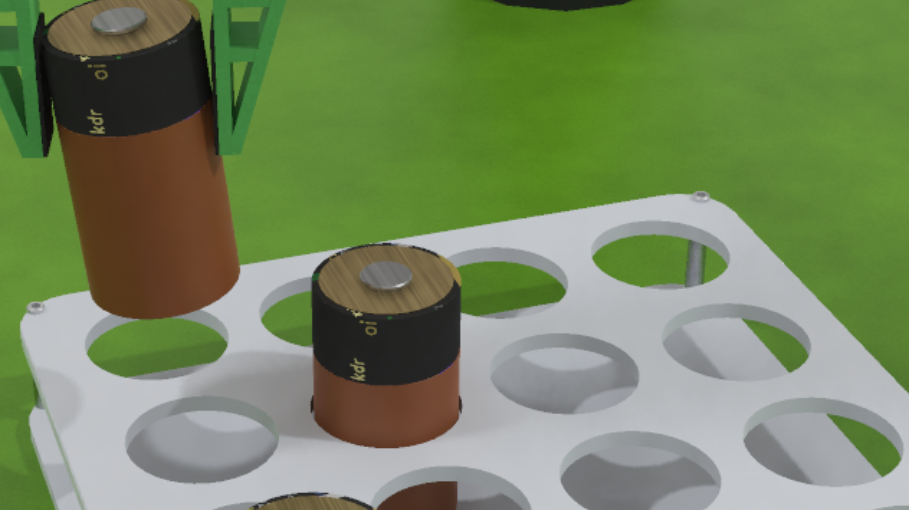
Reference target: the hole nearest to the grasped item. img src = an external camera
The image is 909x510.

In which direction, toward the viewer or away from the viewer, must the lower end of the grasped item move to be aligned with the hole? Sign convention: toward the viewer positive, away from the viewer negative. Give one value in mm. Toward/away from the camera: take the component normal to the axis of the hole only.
7
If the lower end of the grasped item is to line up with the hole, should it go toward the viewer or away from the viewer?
Toward
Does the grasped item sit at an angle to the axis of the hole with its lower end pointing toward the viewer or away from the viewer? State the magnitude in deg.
Toward, 1.0 degrees
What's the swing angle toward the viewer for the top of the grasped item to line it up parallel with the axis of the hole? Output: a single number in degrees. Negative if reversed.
1.0
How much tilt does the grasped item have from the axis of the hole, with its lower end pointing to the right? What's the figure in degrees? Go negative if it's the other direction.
5.9
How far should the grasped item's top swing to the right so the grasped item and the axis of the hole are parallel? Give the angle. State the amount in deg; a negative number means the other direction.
5.9
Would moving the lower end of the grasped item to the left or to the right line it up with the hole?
Right
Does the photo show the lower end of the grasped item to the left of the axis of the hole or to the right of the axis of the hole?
Left
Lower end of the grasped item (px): x=165, y=280
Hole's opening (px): x=201, y=438
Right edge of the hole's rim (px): x=278, y=434
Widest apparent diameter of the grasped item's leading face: 151 px
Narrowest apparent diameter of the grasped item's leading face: 74 px
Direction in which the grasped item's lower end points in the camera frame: [0.13, 0.85, 0.51]
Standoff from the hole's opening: 38 mm
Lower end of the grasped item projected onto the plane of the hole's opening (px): x=173, y=423
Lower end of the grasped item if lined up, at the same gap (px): x=194, y=294
